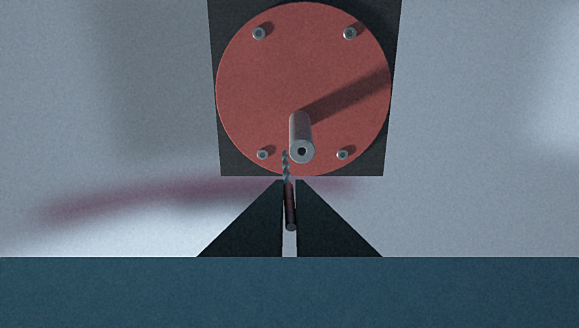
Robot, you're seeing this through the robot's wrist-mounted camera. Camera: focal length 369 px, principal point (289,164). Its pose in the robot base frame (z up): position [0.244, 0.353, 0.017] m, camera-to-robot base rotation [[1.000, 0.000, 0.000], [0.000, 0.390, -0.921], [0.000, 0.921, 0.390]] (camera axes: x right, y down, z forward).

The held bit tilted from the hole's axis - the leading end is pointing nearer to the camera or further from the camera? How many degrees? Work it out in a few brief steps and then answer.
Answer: If it were straight, the held bit would be seen about 21° from end-on
It's seen about 22° from end-on
Its tail end leans 22 - 21 = 1° further from the camera, so its leading end points nearer to the camera
Final answer: nearer, 1°
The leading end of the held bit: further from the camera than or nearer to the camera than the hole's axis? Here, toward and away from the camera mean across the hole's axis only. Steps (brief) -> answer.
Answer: Leading end at (285,152), hole at (302,151)
Gap along the axis ≈ 3.4 mm
Pushed straight in, it lands at (285,150)
Its miss has a component of 1.9 px nearer to the camera
Scale that way ≈ 2.13 px/mm
Offset = 1.9 / 2.13 = 0.9 mm
Final answer: nearer
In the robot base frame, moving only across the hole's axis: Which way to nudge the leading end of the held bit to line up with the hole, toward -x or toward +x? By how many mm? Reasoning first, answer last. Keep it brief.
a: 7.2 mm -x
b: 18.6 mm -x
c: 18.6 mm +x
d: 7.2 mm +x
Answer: Move to the right ≈ 7.2 mm, along [1.00, 0.00, -0.03]
Move further from the camera ≈ 0.9 mm, along [0.03, 0.00, 1.00]
x: 7.2 × 1.0 + 0.9 × 0.03 = 7.2 mm
Final answer: d
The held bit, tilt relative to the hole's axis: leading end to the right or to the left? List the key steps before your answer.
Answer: Leading end at (285,152)
50 mm back along its center line: (290,214)
If it were straight, that would be at (283,212)
The difference has a component of 6.4 px to the right
At about 3.26 px/mm, that's 6.4 / 3.26 = 2.0 mm
Its tail end leans asin(2.0 / 50) = 2° that way, so its leading end points to the left
Final answer: left
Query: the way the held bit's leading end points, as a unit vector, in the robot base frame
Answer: [-0.04, -1.00, -0.02]
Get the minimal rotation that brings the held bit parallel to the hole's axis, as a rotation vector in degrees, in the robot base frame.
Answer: [-1, 0, 2]
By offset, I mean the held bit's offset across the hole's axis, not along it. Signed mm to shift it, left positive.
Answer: -7.2 mm
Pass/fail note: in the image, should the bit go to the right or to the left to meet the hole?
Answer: To the right
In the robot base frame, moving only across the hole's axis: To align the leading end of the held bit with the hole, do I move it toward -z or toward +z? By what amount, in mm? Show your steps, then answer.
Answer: Move to the right ≈ 7.2 mm, along [1.00, 0.00, -0.03]
Move further from the camera ≈ 0.9 mm, along [0.03, 0.00, 1.00]
z: 7.2 × -0.03 + 0.9 × 1.0 = 0.7 mm
Final answer: +z, 0.7 mm
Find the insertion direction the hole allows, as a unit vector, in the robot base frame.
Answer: [0.00, -1.00, 0.00]
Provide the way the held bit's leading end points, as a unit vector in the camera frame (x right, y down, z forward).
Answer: [-0.04, -0.41, 0.91]
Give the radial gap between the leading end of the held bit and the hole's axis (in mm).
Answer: 7.3 mm
